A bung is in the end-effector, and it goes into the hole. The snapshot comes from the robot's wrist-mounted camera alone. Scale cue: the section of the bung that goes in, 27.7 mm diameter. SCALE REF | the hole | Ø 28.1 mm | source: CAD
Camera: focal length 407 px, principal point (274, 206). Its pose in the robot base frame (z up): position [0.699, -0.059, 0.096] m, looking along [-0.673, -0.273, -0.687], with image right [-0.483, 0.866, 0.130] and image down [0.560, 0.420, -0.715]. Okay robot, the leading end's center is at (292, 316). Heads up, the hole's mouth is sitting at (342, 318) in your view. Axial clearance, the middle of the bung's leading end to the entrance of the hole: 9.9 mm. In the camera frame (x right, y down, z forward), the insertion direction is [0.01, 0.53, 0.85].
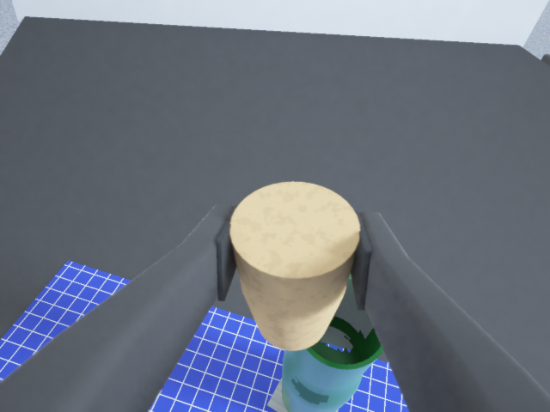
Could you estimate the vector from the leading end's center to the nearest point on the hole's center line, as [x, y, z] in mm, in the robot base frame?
[-9.9, 13.3, 2.9]

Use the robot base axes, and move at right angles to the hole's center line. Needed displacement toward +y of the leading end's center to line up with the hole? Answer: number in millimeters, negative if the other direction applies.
13.3

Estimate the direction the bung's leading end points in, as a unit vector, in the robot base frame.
[-0.09, 0.12, -0.99]

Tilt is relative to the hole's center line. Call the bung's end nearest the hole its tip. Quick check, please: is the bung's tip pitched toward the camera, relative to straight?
Yes

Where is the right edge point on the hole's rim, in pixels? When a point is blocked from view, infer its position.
(386, 332)

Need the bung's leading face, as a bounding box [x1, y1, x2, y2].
[256, 286, 327, 350]

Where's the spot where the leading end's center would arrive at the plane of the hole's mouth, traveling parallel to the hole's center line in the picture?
(291, 325)

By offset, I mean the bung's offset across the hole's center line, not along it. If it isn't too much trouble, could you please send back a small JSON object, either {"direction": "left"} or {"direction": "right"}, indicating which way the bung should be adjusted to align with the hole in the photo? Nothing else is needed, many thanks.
{"direction": "right"}

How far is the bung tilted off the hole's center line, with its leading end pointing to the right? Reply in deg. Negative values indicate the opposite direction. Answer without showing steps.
4

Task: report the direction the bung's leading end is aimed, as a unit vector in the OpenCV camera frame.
[0.02, 0.71, 0.71]

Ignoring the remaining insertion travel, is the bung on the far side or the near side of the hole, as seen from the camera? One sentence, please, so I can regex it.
It is on the near side.

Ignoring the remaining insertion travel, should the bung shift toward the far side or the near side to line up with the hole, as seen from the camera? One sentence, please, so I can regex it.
It should shift toward the far side.
